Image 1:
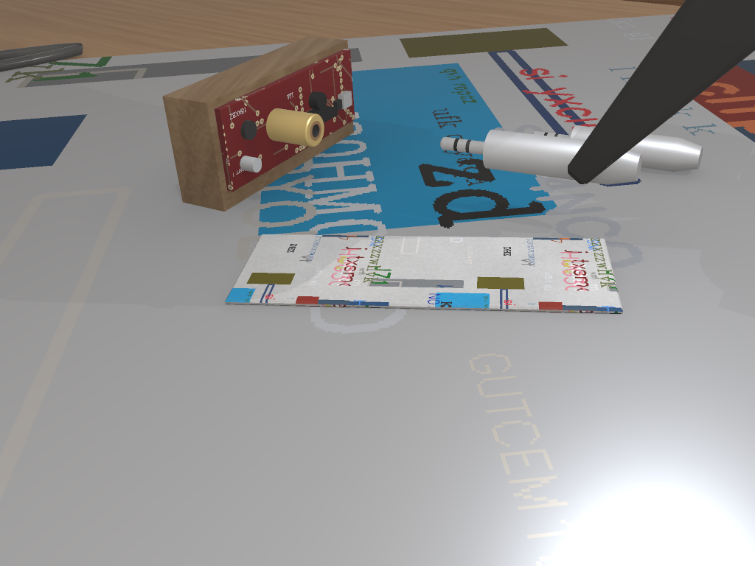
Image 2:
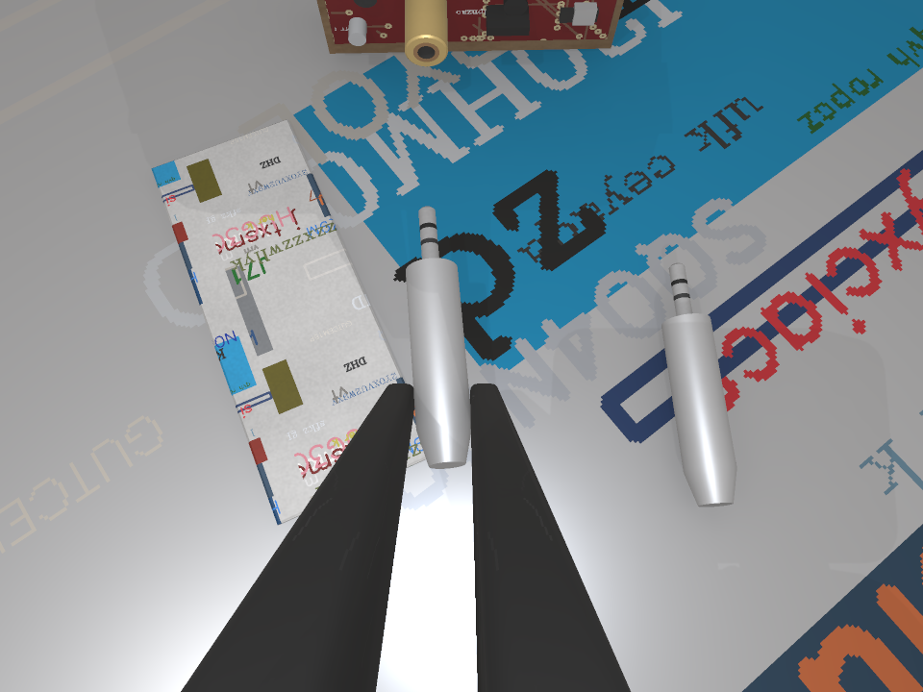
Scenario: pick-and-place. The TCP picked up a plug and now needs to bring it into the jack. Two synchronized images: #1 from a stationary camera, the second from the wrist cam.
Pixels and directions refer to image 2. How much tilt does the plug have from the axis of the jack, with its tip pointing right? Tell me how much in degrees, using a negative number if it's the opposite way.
-4
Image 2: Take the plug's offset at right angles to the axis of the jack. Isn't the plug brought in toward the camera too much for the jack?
Yes
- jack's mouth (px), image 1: [315, 130]
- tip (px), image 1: [441, 143]
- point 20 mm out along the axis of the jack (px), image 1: [372, 139]
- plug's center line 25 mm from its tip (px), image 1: [528, 153]
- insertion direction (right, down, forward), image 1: [-0.86, -0.22, 0.45]
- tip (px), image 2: [426, 209]
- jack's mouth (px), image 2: [426, 52]
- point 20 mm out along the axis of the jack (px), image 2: [426, 124]
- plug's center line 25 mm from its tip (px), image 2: [435, 320]
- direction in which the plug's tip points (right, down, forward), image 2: [-0.09, -0.94, 0.33]
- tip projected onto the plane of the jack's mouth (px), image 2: [425, 45]
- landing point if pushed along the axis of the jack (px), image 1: [314, 123]
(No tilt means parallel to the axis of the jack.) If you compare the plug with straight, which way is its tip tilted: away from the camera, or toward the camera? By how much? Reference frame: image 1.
Toward the camera, 3 degrees
